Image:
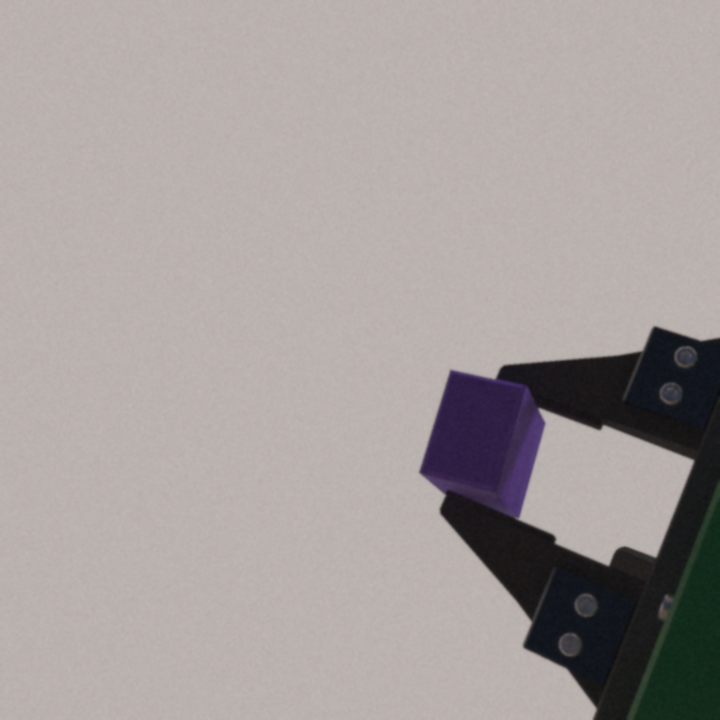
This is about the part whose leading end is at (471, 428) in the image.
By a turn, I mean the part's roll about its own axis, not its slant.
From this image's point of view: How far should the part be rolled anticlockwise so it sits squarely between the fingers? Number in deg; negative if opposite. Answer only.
-8

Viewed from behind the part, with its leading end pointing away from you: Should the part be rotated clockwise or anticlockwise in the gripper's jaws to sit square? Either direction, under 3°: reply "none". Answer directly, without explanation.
Anticlockwise
